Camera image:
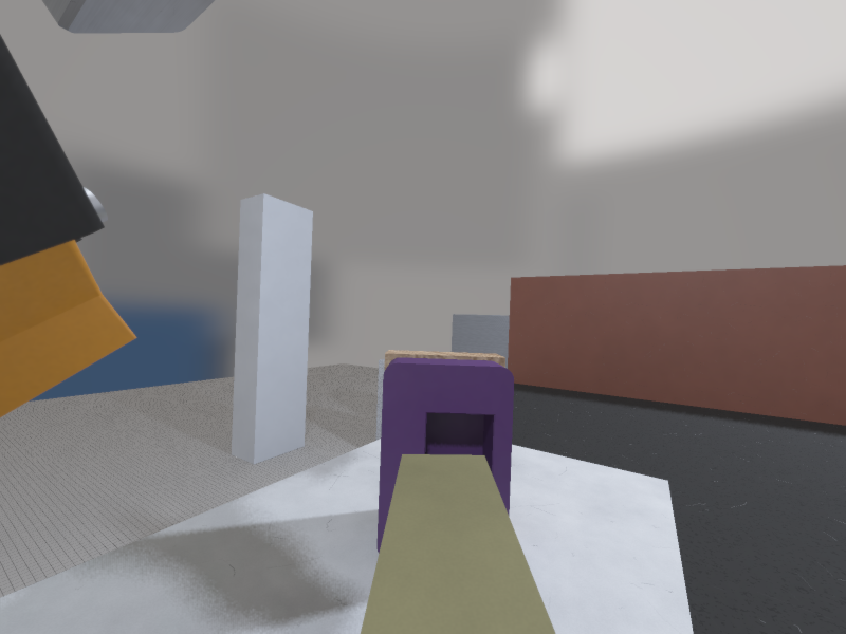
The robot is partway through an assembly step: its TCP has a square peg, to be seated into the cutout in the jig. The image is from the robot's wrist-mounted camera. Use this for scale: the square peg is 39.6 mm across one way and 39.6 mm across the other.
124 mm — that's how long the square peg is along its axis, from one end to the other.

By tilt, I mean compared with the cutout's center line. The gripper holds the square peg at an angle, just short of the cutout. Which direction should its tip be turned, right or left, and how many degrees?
Left, 2 degrees
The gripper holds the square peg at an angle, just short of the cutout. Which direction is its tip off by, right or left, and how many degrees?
Right, 2 degrees
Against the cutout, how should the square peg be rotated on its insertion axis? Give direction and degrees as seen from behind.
Clockwise 2°
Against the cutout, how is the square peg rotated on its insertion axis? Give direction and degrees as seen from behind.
Anticlockwise 2°
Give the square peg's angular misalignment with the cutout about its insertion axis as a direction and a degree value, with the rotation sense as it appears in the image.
anticlockwise 2 deg
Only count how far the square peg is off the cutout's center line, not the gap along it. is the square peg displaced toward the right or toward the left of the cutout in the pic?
toward the left
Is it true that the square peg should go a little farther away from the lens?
No
